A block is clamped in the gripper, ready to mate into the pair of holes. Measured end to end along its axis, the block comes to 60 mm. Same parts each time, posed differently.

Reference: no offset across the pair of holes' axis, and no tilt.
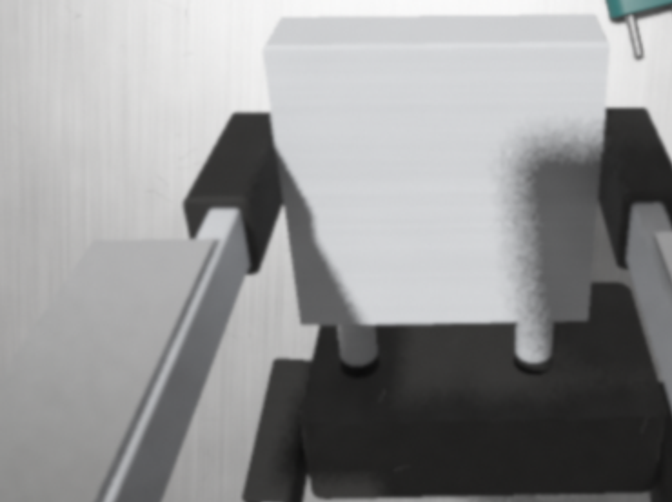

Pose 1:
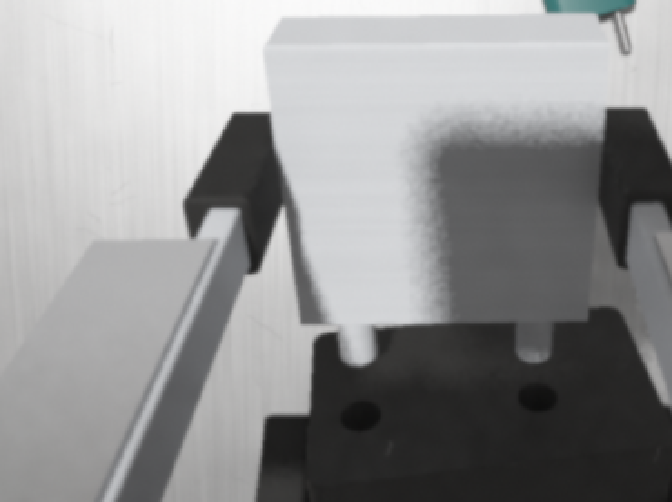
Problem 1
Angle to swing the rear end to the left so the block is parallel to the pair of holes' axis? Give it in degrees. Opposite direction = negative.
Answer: 0.0

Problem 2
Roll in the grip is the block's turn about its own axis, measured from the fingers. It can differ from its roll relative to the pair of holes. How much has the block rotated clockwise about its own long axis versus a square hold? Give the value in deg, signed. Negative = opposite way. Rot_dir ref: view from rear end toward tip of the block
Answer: 0.0

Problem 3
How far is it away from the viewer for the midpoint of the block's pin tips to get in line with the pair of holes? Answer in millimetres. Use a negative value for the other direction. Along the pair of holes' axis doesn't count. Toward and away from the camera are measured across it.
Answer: -6.6

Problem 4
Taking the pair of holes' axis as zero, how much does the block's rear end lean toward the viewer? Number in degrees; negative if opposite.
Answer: 0.0

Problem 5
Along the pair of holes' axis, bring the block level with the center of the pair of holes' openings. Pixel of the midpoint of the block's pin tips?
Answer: (447, 379)

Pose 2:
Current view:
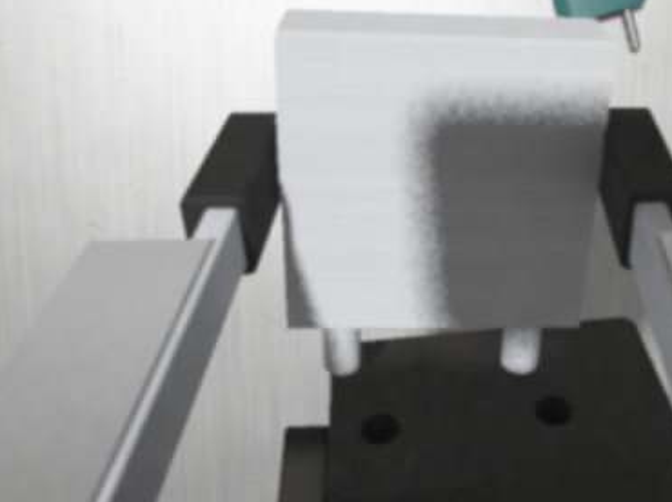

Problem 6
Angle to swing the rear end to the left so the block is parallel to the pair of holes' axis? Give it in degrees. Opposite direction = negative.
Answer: +3.6

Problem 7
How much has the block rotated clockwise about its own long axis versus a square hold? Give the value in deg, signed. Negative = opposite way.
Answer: -4.2

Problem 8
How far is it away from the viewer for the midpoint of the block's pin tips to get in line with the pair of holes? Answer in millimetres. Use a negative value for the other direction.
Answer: -3.7

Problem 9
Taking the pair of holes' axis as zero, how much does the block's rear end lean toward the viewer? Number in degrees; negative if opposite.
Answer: -5.5

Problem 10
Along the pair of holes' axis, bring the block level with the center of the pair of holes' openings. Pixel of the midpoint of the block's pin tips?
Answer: (432, 405)

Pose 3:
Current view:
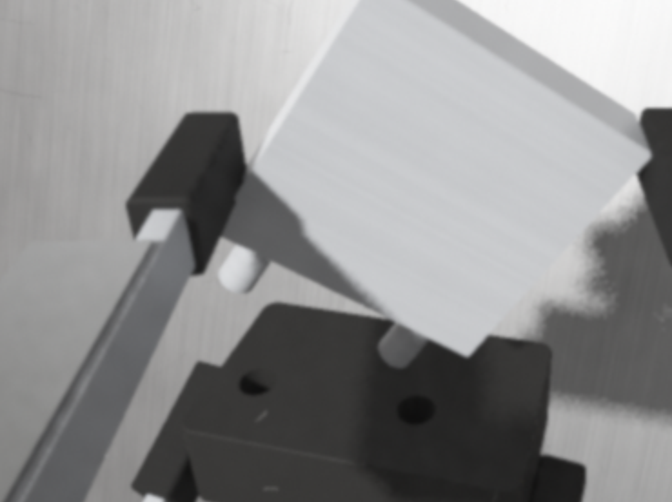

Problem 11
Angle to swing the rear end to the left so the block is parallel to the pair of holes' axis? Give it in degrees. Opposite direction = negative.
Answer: +32.7

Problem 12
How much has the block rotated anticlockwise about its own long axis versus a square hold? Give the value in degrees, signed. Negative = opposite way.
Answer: -0.8

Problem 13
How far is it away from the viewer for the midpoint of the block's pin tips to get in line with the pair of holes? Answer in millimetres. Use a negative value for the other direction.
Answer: -1.6

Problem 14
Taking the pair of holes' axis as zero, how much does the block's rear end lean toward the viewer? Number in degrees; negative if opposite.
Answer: +11.0

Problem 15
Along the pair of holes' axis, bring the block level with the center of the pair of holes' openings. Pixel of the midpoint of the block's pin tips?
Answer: (325, 390)

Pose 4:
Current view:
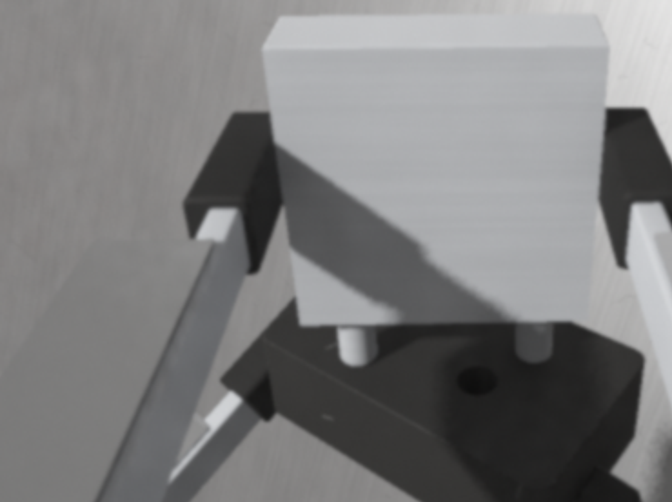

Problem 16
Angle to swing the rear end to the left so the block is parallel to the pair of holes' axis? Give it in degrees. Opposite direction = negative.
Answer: 0.0

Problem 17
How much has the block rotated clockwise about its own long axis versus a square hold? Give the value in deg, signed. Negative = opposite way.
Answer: 0.0

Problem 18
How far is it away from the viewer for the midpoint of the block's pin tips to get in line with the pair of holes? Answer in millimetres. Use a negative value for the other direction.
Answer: +3.0

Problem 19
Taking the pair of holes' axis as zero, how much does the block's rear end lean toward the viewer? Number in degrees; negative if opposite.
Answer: 0.0

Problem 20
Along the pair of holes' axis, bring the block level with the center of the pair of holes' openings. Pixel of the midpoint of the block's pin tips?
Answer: (446, 354)

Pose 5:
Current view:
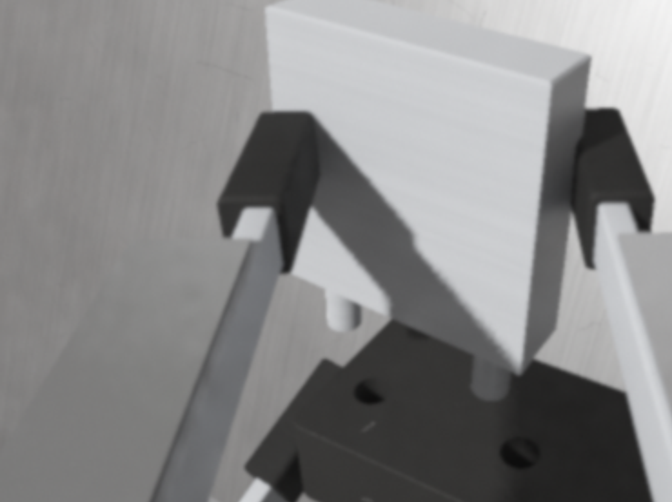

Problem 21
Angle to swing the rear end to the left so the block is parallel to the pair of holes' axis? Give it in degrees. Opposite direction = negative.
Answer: +2.8

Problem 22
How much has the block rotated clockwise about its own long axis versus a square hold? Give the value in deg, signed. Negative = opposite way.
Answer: +31.6

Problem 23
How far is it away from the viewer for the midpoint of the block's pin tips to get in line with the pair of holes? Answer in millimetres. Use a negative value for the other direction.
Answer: -3.9

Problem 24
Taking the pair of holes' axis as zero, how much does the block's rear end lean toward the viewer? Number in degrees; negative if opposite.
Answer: +0.6

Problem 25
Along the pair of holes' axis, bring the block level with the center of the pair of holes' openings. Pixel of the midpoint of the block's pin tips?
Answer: (416, 406)
